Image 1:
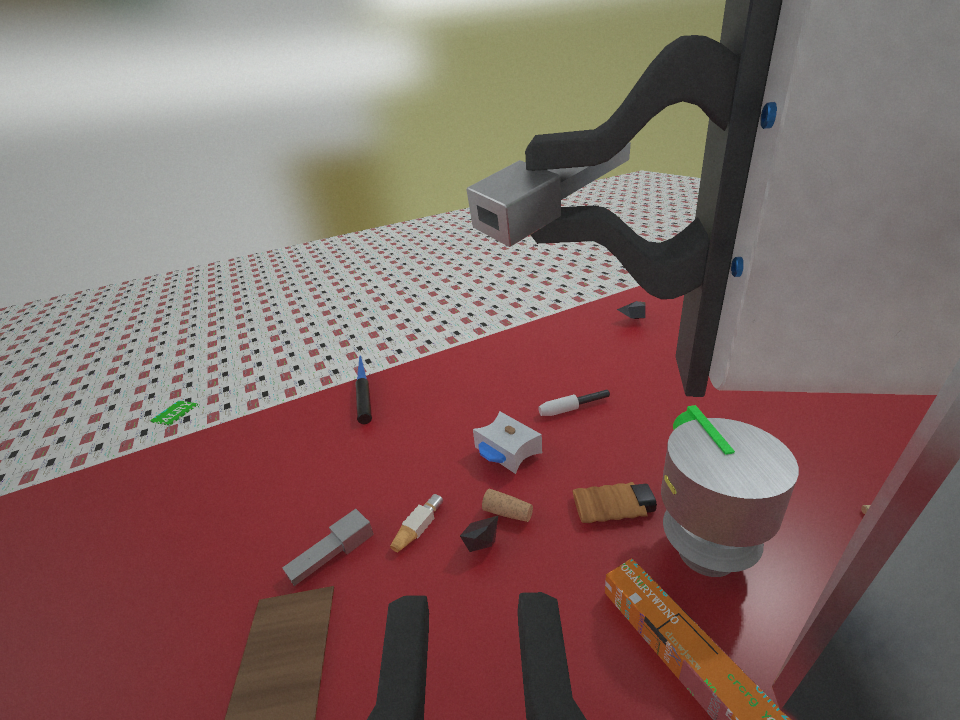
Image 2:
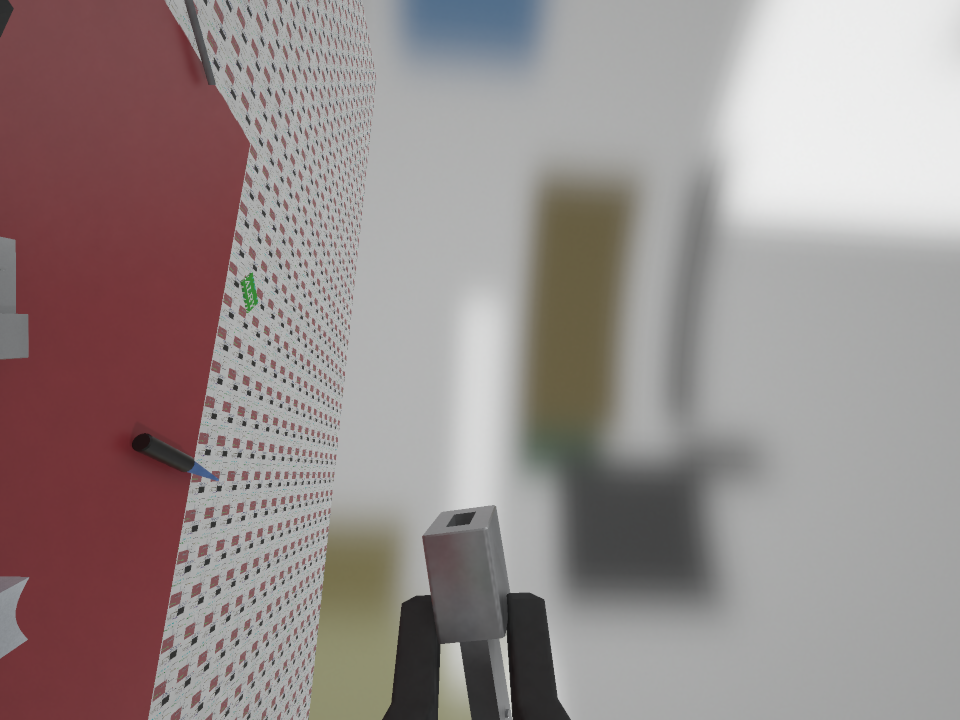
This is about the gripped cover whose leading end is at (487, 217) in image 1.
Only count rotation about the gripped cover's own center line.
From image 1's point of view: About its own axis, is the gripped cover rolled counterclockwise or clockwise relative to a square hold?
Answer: clockwise

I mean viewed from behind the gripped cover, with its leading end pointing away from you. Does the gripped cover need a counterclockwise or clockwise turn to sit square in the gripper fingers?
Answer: clockwise

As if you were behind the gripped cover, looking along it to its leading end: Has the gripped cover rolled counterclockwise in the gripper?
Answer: yes

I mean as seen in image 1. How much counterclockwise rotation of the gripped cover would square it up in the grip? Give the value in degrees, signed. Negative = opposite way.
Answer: 9.1
